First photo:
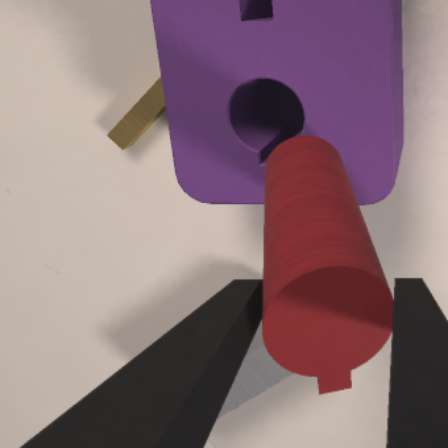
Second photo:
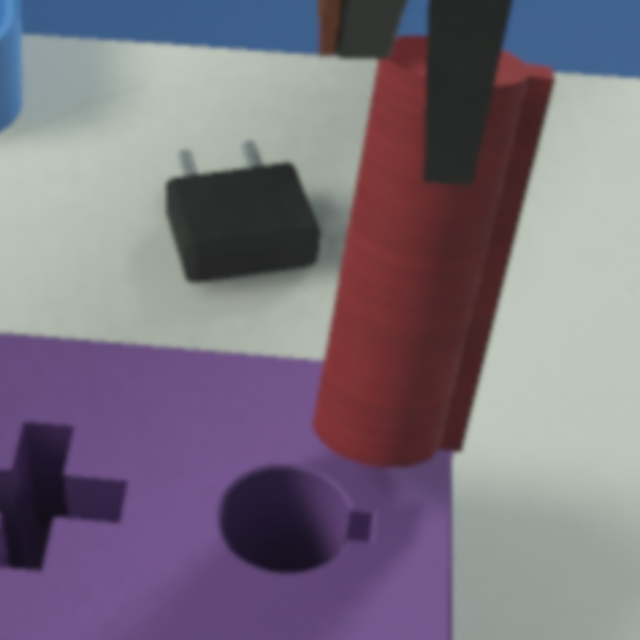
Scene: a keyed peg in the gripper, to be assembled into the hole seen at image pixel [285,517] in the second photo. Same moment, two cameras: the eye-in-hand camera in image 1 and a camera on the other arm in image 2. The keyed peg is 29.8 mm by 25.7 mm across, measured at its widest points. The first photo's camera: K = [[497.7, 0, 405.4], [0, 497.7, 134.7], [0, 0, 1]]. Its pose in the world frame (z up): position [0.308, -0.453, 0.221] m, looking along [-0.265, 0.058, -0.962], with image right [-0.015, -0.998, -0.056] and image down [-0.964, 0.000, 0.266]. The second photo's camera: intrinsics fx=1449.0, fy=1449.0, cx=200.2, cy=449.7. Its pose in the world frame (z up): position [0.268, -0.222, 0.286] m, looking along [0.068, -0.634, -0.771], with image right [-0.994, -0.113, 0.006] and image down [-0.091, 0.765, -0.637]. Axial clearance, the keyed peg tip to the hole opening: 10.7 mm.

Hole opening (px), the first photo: (266, 116)
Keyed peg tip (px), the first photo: (304, 172)
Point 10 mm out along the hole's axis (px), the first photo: (256, 123)
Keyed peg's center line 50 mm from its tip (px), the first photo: (318, 253)
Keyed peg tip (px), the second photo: (376, 431)
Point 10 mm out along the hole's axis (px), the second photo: (288, 486)
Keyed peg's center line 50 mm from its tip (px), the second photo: (425, 197)
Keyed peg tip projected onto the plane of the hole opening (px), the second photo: (371, 465)
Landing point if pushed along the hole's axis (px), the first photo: (312, 161)

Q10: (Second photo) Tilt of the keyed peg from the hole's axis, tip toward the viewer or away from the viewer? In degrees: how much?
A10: Toward, 18°

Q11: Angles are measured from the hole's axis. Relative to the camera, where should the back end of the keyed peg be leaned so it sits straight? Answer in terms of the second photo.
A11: Toward the camera

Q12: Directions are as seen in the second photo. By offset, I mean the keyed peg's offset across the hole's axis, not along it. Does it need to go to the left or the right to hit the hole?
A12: left

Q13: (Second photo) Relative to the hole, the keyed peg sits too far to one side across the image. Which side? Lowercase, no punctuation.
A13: right

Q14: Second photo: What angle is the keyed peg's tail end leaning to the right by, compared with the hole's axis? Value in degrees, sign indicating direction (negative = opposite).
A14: 3

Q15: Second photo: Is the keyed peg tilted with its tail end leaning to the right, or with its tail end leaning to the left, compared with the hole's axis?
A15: Right

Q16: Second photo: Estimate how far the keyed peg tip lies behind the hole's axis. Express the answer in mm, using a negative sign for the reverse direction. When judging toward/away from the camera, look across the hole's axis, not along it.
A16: 15.7

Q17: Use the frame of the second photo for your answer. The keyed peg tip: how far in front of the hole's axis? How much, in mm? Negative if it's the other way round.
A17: -15.7
